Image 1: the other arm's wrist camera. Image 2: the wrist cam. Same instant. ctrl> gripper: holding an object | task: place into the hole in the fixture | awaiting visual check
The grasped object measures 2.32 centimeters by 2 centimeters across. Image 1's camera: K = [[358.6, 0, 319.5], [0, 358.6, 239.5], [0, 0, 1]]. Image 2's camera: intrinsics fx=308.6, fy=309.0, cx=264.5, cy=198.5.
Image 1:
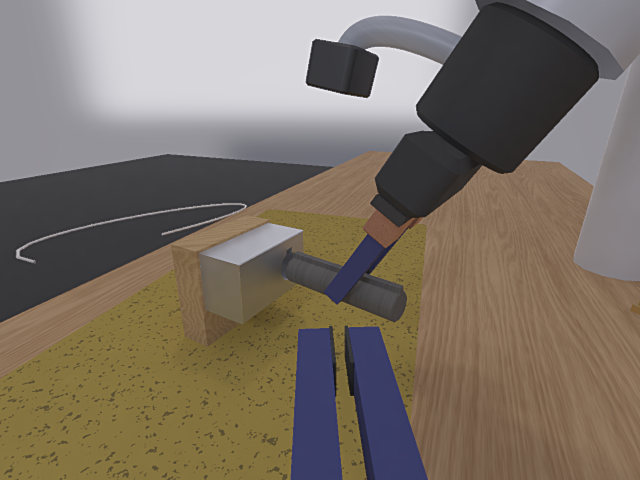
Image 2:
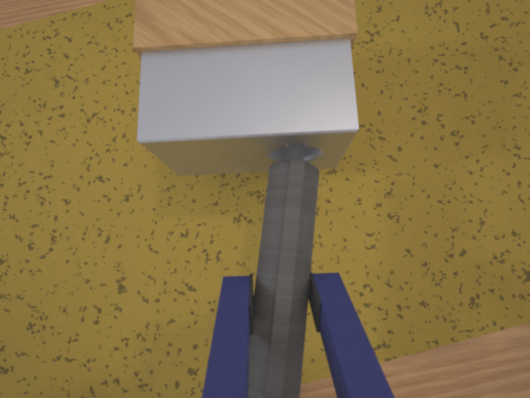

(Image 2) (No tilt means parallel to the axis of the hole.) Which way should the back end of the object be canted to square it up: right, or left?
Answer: It should be canted right.
